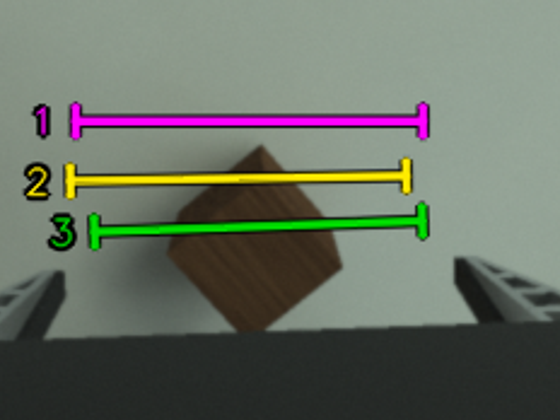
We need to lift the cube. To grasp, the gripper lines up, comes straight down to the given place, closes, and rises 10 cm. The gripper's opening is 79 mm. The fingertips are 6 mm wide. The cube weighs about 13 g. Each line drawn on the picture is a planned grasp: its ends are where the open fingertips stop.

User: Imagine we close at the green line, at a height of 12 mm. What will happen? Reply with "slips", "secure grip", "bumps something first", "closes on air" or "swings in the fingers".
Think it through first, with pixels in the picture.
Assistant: Open fingertips: (94, 231) and (422, 221)
Way in: clear.
The fingers overlap it by 16 mm from their tips.
Width at the pads: 37 mm
Once gripped, the pads press on it about 10° from head-on.
Weight: about 13 g
Center of mass: (254, 237), 2 mm horizontally from the middle of where it's gripped
The pads can hold that.
Answer: secure grip
